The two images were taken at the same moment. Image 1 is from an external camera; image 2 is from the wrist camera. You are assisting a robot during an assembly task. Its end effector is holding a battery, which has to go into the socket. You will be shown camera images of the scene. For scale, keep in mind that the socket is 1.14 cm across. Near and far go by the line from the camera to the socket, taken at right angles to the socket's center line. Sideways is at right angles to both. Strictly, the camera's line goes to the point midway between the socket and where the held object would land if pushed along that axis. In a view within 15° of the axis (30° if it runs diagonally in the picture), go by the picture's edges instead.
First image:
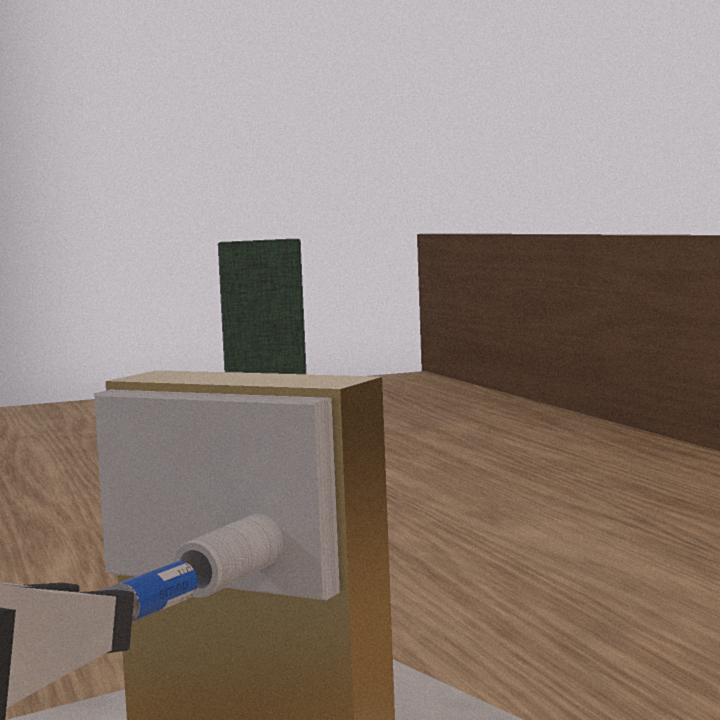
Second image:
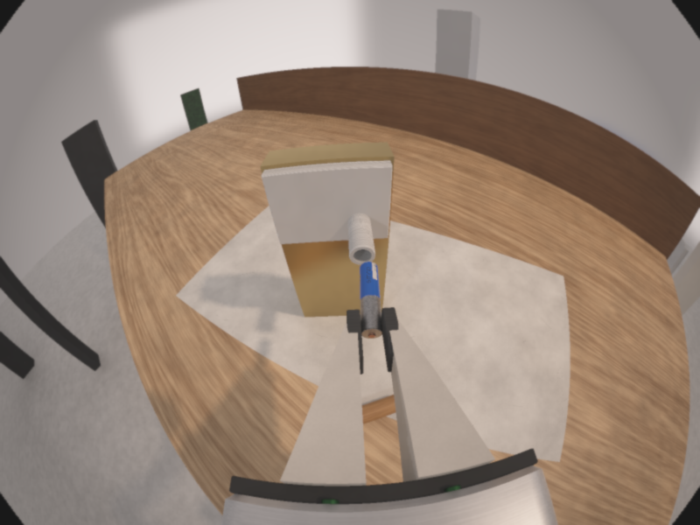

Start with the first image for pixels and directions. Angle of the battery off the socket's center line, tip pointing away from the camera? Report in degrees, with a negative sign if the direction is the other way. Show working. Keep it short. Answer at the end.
Tip at x=183, y=579
10 mm back along its center line: x=159, y=589
If it were straight, that would be at x=160, y=590
The difference has a component of 0.9 px further from the camera
At about 2.95 px/mm, that's 0.9 / 2.95 = 0.3 mm
Its back end leans asin(0.3 / 10) = 2° that way, so its tip points nearer to the camera
=> -2

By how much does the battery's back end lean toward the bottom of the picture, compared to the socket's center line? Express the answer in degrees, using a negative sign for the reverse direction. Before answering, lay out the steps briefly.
Tip at x=183, y=579
10 mm back along its center line: x=159, y=589
If it were straight, that would be at x=160, y=590
The difference has a component of 1.5 px toward the top of the picture
At about 3.81 px/mm, that's 1.5 / 3.81 = 0.4 mm
Its back end leans asin(0.4 / 10) = 2° that way, so its tip points toward the bottom of the picture
=> -2

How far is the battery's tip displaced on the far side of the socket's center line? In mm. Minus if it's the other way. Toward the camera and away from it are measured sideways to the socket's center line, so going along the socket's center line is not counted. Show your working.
The first image: tip at x=183, y=579, socket at x=195, y=569
The second image: tip at x=368, y=267, socket at x=362, y=256
Let g be the gap along the axis, d the offset away from the first image's camera, and s the offset downward in the first image
s ≈ 1.1 mm
In the first image it looks 4.0 mm out along the axis: 0.63 g + 0.78 d = 4.0
In the second image it looks 3.0 mm across the axis (right is positive): -0.93 d + 0.38 s = 3.0
Solving: g = 9.8 mm, d = -2.8 mm
=> -2.8

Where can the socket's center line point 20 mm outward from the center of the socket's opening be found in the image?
x=151, y=589

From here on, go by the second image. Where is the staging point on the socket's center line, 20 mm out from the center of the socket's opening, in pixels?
x=364, y=281

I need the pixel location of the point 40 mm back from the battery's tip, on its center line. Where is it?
x=371, y=326

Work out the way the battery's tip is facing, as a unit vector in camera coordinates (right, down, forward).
[0.02, -0.71, 0.71]

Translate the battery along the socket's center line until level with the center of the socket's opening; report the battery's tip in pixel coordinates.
x=367, y=255

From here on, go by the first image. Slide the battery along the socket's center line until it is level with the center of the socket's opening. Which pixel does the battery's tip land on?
x=204, y=570

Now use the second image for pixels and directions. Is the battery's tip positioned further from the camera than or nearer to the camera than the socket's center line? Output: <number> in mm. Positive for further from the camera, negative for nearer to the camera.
0.0

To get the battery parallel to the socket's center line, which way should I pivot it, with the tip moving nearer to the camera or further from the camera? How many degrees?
Nearer, 1°
